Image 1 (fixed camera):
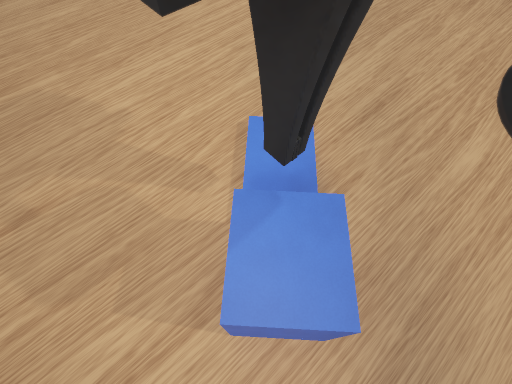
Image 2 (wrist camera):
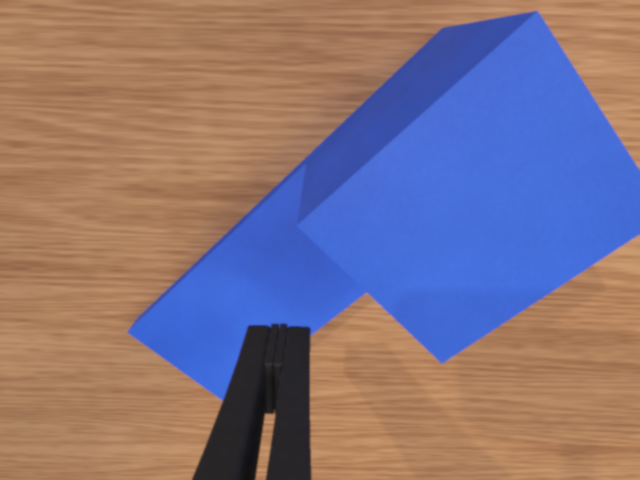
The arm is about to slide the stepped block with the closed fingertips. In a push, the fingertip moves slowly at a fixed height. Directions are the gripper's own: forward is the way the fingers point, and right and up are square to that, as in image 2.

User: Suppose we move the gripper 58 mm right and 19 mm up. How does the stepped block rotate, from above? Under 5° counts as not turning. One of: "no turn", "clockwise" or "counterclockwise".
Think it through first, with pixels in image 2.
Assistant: The push goes from (279, 346) to (493, 298).
In image 2, it goes mostly right.
The center of mass is at (393, 209). Projected to the push's height, it's at (407, 242).
The push's line passes below the center of mass.
Pushing right, below the center of mass, turns it counterclockwise.
Answer: counterclockwise

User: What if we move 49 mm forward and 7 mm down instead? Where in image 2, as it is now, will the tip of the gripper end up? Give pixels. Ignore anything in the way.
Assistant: (291, 281)

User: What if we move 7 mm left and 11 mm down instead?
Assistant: (255, 374)
